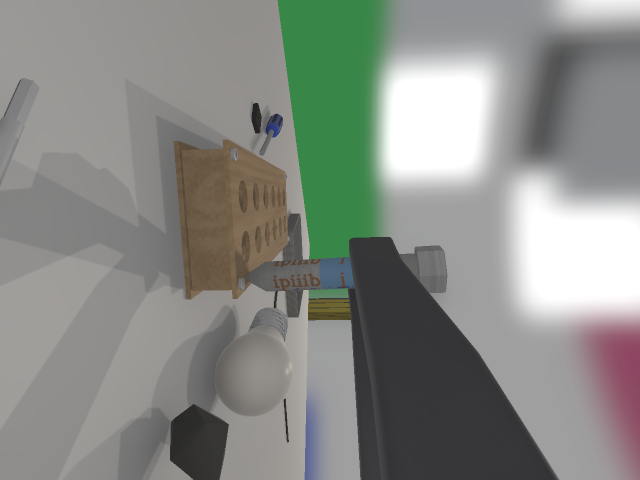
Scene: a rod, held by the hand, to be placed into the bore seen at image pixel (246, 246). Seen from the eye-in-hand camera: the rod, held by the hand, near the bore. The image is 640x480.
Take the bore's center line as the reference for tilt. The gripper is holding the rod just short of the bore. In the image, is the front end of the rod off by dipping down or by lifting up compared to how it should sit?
down
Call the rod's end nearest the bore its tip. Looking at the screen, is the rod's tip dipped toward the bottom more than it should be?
Yes
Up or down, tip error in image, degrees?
Down 2°
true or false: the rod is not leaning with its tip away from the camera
false
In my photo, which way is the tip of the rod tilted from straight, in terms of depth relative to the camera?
Away from the camera
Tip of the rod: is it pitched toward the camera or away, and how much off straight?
Away, 10°
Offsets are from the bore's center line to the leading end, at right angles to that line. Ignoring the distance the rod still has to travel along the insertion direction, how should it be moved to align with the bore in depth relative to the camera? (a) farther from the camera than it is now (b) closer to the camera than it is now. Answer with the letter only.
b
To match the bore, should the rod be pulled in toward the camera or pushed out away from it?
Pulled in
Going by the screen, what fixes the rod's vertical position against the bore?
Bring it higher
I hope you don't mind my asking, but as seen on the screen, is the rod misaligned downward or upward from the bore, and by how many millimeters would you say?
Downward, 16 mm
